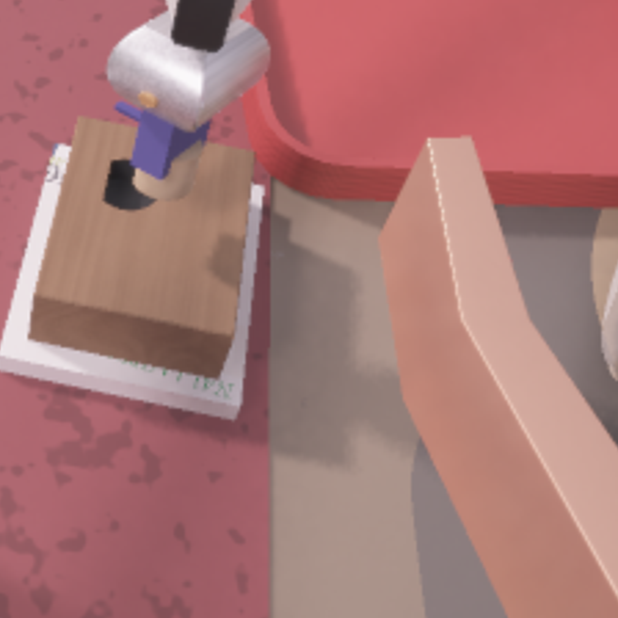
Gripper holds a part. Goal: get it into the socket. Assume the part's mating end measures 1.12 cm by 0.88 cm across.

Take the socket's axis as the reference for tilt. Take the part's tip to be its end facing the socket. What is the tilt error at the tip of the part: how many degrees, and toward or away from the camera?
13° toward the camera
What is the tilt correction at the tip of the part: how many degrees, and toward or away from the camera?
13° away from the camera
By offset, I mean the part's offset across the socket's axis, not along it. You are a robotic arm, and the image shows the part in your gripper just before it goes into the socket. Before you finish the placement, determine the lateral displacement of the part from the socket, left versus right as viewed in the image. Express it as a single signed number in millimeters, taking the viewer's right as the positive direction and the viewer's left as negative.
+6.0 mm
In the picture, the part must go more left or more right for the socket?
More left
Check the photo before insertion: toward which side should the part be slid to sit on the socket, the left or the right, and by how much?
The left, 6.0 mm
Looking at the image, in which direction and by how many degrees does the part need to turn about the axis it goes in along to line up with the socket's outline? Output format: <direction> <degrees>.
counterclockwise 28
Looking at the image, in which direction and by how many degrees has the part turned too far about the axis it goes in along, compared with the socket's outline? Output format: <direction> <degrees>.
clockwise 28
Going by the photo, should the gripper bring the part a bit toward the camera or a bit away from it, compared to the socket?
A bit away from the camera, 7.6 mm.
